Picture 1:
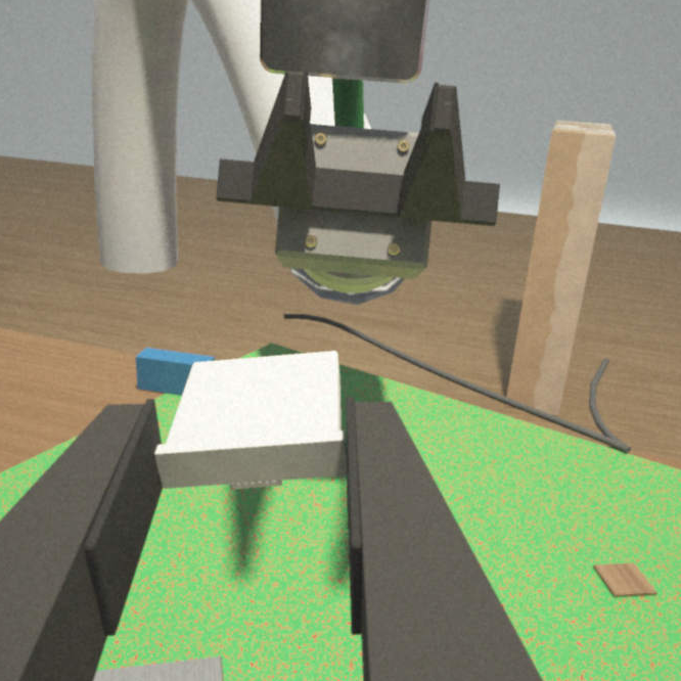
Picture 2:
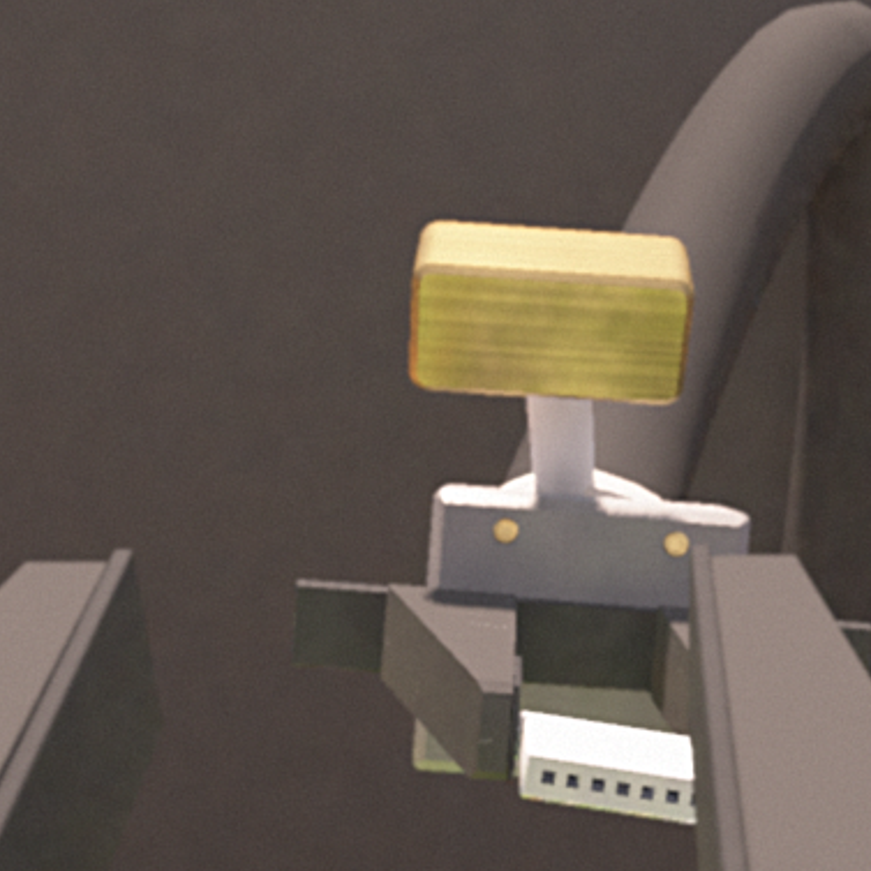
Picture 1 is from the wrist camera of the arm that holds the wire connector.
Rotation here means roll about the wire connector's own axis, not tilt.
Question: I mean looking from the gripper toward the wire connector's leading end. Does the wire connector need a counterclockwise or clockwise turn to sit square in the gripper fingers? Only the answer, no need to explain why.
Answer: Clockwise
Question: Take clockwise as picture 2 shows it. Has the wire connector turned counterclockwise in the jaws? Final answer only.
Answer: No
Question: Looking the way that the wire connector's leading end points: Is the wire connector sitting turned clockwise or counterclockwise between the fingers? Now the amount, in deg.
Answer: 5° counterclockwise
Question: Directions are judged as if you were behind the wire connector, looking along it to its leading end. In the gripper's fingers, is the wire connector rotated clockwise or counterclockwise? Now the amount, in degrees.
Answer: 5° counterclockwise
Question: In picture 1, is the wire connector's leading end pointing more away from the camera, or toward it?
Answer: Away
